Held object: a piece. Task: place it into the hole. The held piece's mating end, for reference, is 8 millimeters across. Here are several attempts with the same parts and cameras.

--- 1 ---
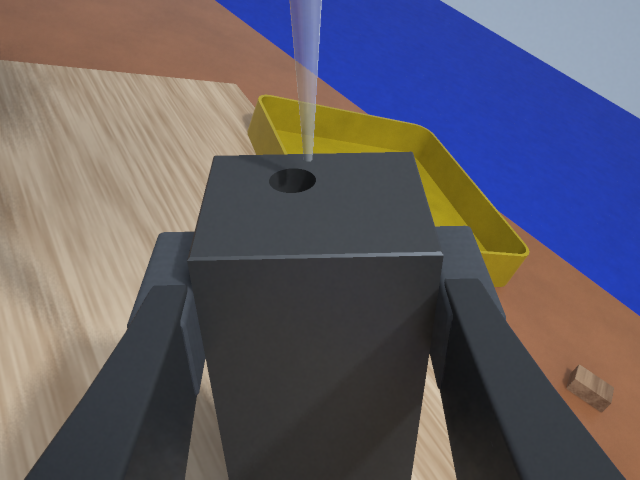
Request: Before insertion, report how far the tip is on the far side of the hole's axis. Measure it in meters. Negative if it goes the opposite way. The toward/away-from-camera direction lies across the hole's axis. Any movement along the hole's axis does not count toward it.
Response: -0.0006
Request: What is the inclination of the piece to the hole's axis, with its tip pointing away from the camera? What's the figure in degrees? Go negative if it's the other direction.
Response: +2.0
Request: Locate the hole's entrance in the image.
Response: (292, 180)

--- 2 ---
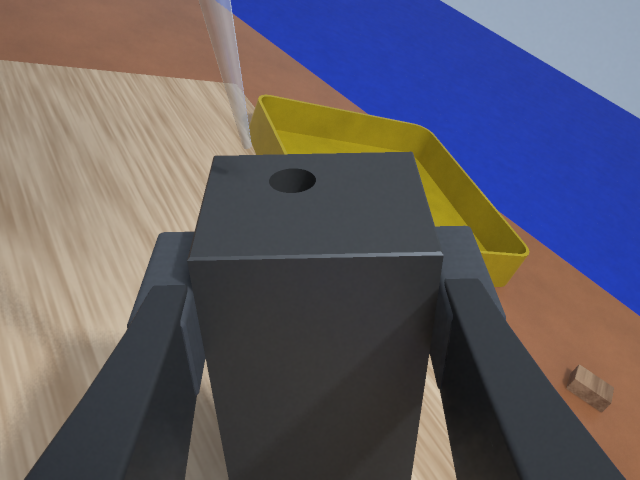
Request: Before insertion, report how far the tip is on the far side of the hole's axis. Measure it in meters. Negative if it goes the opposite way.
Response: -0.0005
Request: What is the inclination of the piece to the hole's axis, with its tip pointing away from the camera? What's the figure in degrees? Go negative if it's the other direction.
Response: +3.6
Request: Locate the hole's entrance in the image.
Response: (292, 180)

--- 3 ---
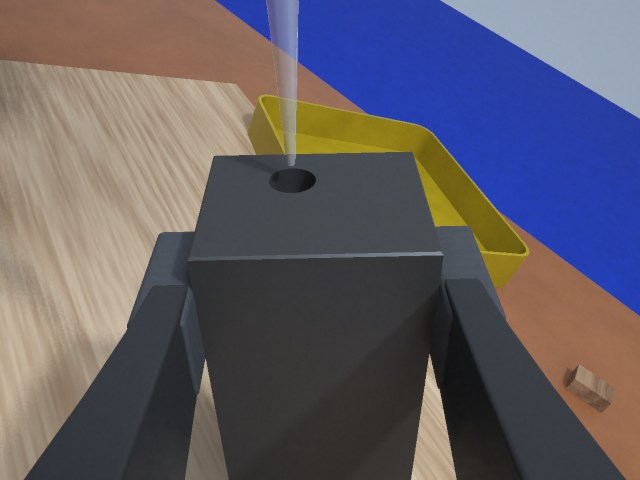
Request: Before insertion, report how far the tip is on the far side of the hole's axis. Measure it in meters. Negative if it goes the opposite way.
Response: +0.0002
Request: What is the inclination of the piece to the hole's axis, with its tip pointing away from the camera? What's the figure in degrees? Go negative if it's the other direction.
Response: -0.1
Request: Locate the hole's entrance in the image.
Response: (292, 180)

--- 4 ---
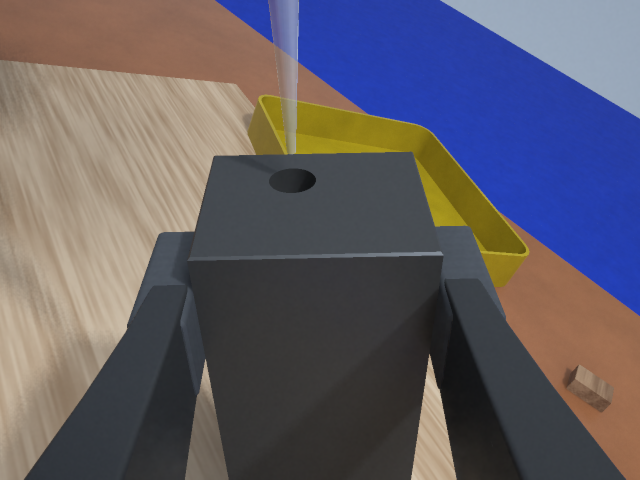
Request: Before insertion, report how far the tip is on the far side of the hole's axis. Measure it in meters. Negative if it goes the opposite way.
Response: -0.0002
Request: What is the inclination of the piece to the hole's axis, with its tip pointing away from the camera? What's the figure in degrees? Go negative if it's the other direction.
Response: 0.0
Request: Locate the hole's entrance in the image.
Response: (292, 180)

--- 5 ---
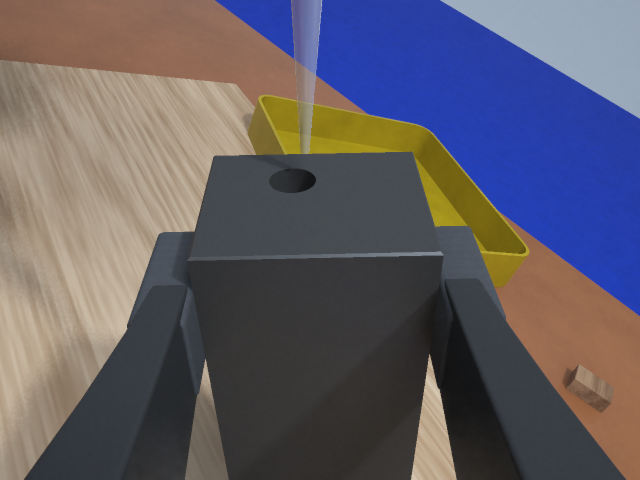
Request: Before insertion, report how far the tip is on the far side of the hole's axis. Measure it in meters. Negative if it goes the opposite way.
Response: +0.0016
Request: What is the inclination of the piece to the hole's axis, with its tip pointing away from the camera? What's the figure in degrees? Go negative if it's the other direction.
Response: +3.1
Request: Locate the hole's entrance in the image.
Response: (292, 180)

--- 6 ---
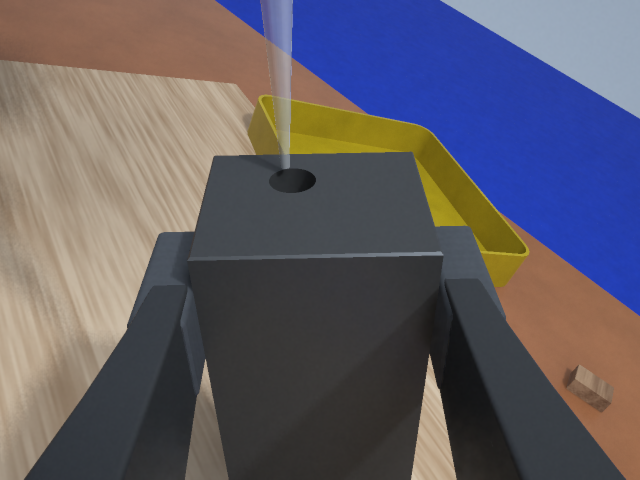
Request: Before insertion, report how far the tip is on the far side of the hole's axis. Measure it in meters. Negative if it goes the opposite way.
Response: +0.0027
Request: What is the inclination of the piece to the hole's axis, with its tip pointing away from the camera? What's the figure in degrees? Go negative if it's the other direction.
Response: -1.2
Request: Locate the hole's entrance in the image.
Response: (292, 180)

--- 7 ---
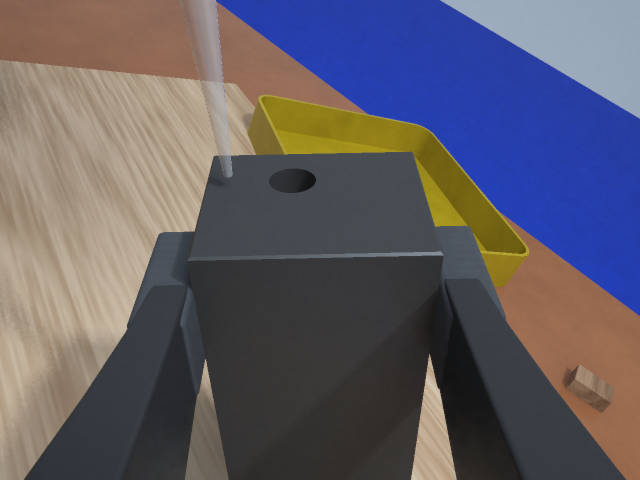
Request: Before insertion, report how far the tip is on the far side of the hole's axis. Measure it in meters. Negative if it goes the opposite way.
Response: -0.0013
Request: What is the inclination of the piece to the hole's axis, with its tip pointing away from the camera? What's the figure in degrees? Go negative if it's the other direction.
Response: +2.2
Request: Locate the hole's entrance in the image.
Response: (292, 180)

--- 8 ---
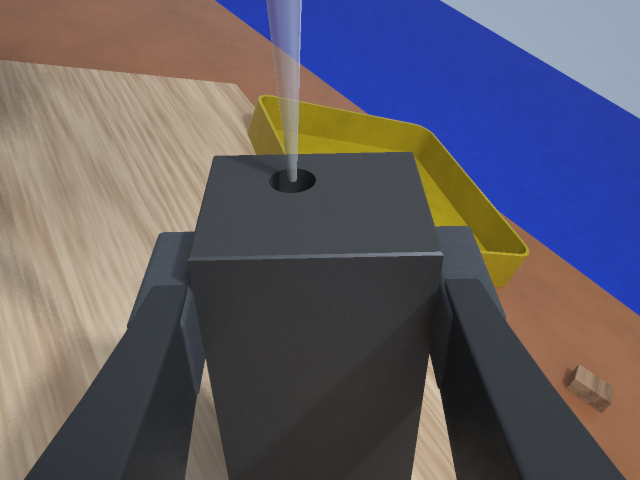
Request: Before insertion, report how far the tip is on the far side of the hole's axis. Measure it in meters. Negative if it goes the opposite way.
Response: 0.0000
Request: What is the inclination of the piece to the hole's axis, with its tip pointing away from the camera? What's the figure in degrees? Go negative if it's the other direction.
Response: 0.0
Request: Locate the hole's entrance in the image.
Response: (292, 180)
